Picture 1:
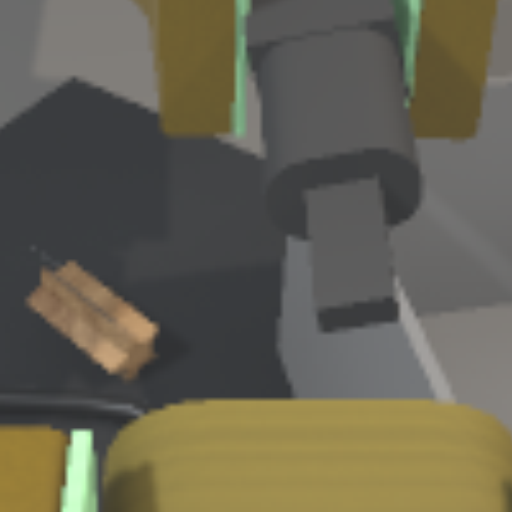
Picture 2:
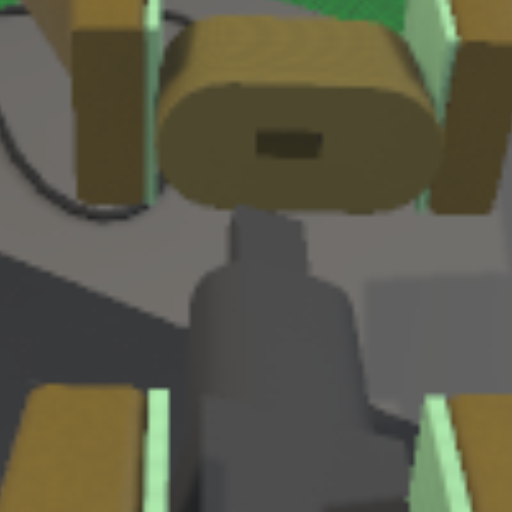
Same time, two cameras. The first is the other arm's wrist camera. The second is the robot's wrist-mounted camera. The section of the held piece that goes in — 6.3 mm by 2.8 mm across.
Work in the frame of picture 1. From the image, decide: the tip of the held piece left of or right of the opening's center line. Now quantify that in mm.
3 mm right
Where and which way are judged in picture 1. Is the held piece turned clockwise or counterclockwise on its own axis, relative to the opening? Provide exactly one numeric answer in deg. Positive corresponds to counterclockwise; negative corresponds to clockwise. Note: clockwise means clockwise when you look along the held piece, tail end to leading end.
-14
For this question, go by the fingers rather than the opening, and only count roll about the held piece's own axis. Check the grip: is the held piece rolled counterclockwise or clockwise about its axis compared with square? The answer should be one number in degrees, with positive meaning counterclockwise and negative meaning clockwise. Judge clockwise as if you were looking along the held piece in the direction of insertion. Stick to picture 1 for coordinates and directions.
-14
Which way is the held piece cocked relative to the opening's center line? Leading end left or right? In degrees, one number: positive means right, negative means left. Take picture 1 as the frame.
0
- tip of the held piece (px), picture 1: (357, 315)
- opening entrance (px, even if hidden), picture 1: (332, 464)
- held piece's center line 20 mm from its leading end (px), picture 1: (340, 158)
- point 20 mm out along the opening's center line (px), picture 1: (315, 270)
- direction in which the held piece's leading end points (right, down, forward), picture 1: [-0.01, 0.74, -0.68]
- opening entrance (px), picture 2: (288, 144)
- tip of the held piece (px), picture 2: (265, 224)
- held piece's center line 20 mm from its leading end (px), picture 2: (275, 354)
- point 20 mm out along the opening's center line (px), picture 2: (302, 248)
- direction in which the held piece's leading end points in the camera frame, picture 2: [0.00, -0.62, 0.79]
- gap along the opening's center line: 15 mm
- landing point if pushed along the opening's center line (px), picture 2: (257, 147)
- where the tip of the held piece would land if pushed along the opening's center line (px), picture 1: (375, 467)
